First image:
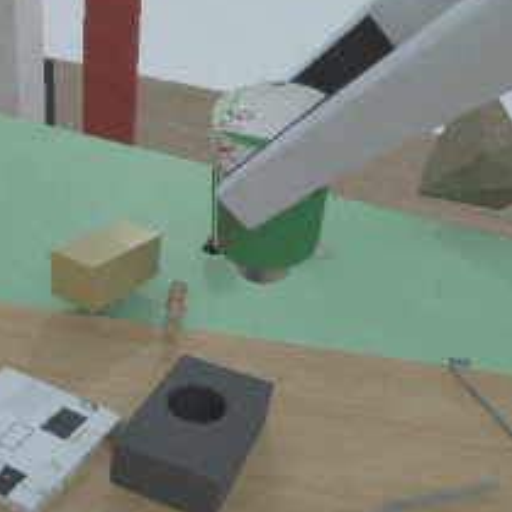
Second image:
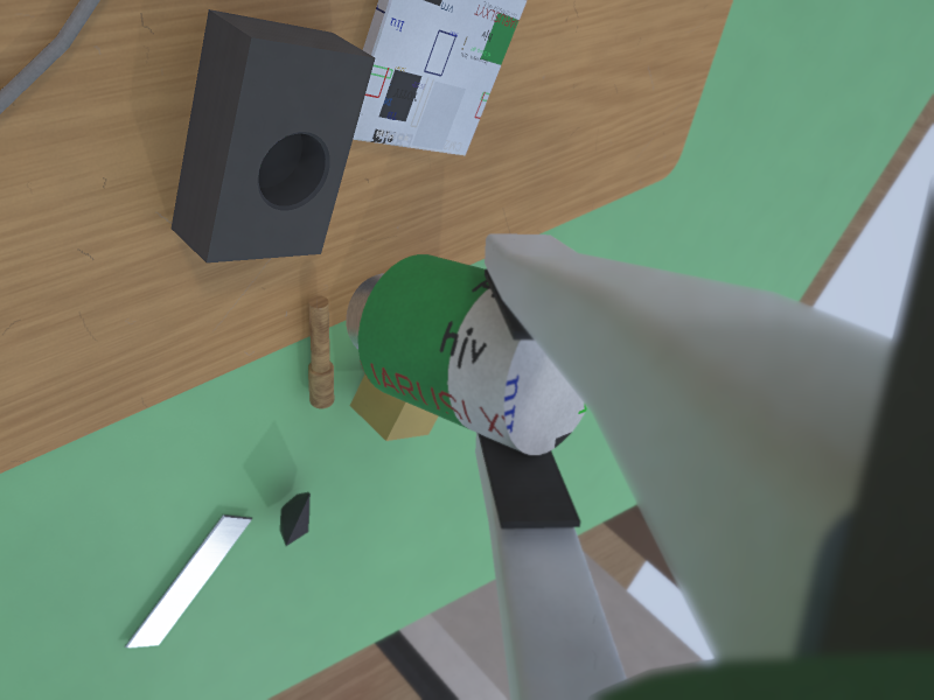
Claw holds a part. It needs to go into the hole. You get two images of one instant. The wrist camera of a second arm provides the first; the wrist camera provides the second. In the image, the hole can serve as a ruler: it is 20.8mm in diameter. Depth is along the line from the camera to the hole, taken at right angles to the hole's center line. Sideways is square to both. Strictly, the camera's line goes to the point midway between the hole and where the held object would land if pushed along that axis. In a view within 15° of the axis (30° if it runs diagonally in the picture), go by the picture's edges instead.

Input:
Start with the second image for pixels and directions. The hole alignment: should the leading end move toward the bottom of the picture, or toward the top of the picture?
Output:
Up

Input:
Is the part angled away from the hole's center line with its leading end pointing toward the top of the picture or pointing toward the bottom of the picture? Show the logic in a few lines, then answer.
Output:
Leading end at (376, 313)
30 mm back along its center line: (476, 347)
If it were straight, that would be at (466, 390)
The difference has a component of 40.0 px toward the top of the picture
At about 4.9 px/mm, that's 40.0 / 4.9 = 8.2 mm
Its back end leans asin(8.2 / 30) = 16° that way, so its leading end points toward the bottom of the picture
Answer: Down

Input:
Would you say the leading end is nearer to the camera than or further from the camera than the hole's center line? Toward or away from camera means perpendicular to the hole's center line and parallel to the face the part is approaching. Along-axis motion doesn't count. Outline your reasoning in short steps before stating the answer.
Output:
The second image: leading end at (376, 313), hole at (294, 172)
The first image: leading end at (263, 263), hole at (197, 402)
Let g be the gap along the axis, d the offset away from the second image's camera, and s the offset downward in the second image
s ≈ 14.1 mm
In the second image it looks 32.2 mm out along the axis: 0.68 g + 0.73 d - 0.03 s = 32.2
In the first image it looks 14.4 mm across the axis (right is positive): -0.65 d + 0.76 s = 14.4
Solving: g = 54.1 mm, d = -5.7 mm
Answer: Nearer

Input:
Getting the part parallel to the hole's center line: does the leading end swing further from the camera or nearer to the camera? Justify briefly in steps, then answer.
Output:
If it were straight, the part would be seen about 54° from end-on
It's seen about 45° from end-on
Its back end leans 54 - 45 = 9° nearer to the camera, so its leading end points further from the camera
Answer: Nearer
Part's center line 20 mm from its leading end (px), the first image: (267, 211)
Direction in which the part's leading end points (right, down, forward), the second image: [-0.75, -0.26, 0.61]
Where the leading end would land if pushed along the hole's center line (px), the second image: (248, 203)
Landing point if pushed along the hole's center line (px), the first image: (237, 400)
